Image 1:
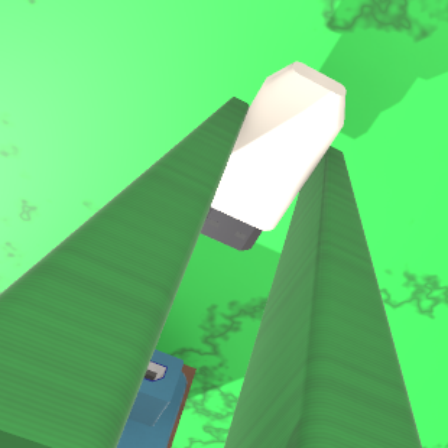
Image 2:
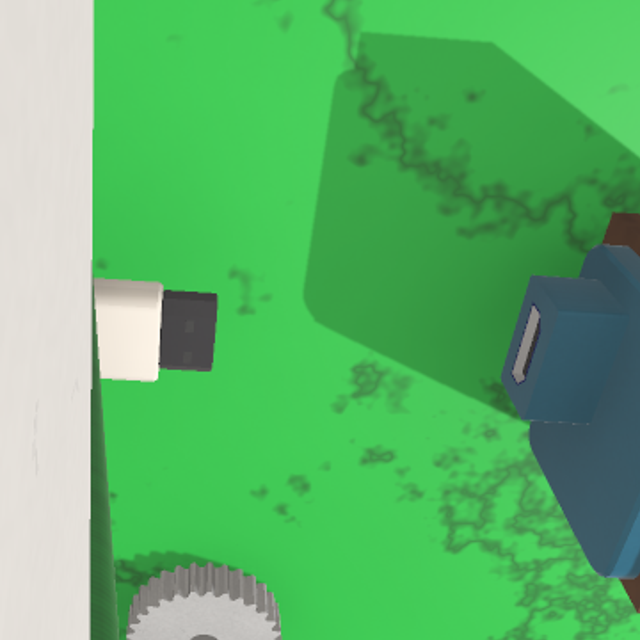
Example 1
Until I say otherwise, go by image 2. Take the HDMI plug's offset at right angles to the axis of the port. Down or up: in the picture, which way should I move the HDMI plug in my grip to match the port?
up
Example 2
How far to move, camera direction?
3 mm away from the camera.
